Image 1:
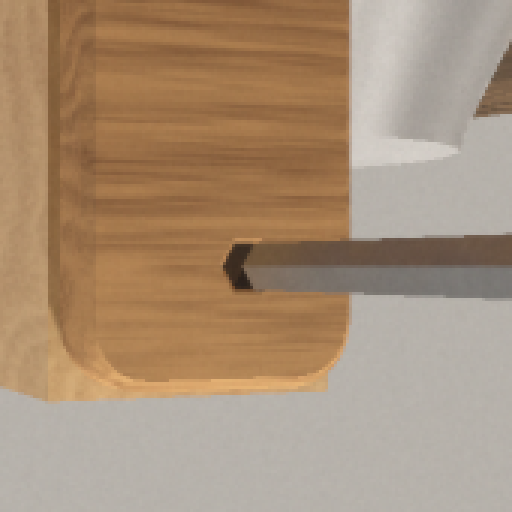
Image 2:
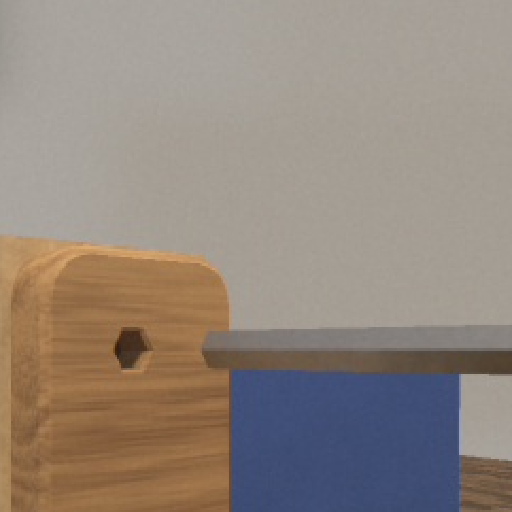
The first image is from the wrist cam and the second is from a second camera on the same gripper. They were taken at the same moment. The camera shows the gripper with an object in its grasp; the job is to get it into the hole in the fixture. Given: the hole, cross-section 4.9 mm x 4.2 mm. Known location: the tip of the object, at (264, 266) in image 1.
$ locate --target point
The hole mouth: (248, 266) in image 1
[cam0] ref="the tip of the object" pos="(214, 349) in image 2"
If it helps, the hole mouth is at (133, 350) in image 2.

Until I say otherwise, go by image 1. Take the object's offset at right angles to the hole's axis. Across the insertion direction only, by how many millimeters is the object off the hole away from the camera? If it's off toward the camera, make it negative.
-3.5 mm

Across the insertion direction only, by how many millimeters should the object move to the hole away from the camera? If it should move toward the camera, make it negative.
+3.5 mm

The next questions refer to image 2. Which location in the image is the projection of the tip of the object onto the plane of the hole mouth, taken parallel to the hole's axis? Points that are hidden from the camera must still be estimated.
(157, 349)

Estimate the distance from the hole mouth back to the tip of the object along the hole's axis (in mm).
9.5 mm

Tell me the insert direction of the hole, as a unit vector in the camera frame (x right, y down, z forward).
[-0.69, 0.00, 0.72]

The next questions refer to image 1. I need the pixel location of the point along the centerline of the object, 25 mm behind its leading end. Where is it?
(453, 266)

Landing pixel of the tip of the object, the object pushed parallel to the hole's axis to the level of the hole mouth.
(213, 266)

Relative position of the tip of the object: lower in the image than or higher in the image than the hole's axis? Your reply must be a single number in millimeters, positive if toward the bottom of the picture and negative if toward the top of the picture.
+0.1

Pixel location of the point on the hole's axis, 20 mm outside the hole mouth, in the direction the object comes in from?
(371, 265)

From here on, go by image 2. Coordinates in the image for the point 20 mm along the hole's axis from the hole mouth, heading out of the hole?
(262, 350)

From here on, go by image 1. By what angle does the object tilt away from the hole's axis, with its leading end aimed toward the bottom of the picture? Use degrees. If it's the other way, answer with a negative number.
0

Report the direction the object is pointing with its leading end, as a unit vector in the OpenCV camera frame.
[-0.35, 0.00, 0.94]

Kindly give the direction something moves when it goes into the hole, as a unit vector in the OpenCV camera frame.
[-0.35, 0.00, 0.94]
